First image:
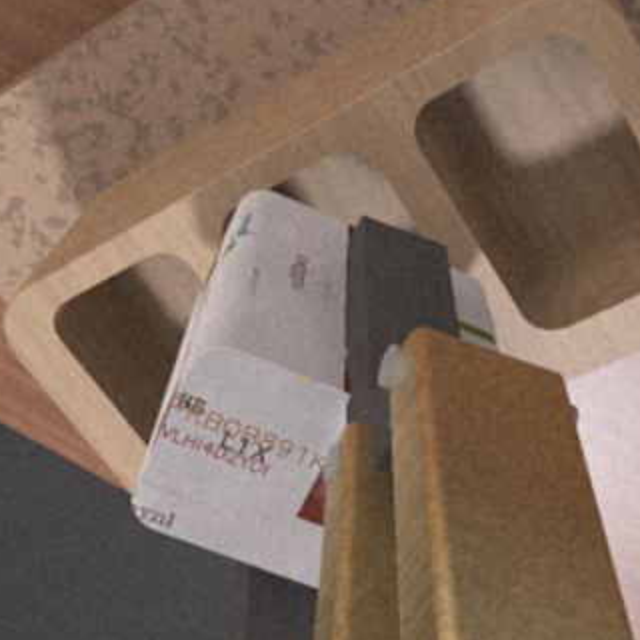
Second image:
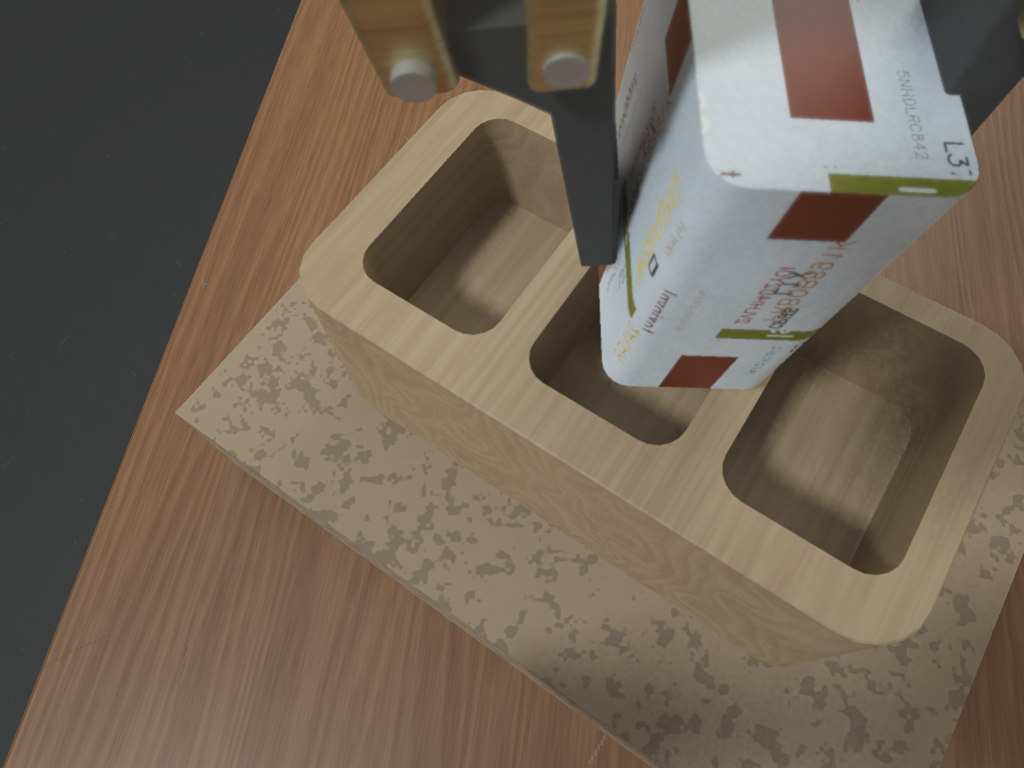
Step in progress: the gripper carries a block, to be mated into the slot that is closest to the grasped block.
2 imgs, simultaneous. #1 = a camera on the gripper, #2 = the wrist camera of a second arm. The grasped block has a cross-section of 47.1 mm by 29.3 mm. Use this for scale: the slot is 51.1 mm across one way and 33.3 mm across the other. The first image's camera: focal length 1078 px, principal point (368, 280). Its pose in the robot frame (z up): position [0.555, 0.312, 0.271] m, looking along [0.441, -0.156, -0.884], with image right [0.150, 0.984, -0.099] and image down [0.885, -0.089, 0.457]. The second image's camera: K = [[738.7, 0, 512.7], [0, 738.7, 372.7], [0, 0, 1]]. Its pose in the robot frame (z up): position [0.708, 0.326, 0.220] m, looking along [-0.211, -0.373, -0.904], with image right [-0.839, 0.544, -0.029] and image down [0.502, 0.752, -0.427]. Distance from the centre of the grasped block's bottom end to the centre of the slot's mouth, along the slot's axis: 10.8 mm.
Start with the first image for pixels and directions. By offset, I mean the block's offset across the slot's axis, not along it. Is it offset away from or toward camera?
Toward

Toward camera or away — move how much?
2.6 mm away from the camera.

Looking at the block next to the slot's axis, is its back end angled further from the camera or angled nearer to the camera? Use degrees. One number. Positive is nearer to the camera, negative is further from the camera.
+5

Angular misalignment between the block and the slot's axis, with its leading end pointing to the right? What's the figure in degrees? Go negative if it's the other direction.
-5

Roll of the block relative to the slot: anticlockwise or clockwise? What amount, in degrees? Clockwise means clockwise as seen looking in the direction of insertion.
anticlockwise, 34 degrees

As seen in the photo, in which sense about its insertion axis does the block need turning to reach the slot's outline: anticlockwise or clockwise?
clockwise
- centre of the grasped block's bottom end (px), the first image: (340, 304)
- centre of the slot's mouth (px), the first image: (356, 291)
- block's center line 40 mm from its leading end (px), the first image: (335, 422)
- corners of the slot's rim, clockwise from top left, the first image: (208, 222), (360, 138), (499, 358), (353, 424)
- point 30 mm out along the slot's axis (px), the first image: (336, 377)
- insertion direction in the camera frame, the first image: [0.10, -0.46, 0.88]
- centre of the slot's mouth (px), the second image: (657, 311)
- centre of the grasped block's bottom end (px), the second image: (676, 268)
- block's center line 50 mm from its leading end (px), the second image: (787, 69)
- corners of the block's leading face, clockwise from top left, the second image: (594, 160), (740, 167), (768, 390), (603, 385)
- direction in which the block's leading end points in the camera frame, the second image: [-0.07, 0.36, 0.93]
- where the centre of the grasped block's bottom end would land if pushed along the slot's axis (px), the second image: (667, 298)
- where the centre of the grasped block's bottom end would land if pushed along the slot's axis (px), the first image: (347, 276)
